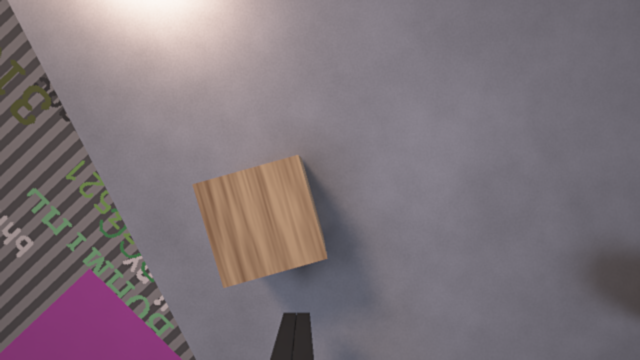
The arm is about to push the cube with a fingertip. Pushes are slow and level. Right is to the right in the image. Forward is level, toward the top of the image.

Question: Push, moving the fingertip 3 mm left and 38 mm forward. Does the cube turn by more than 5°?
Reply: Yes.
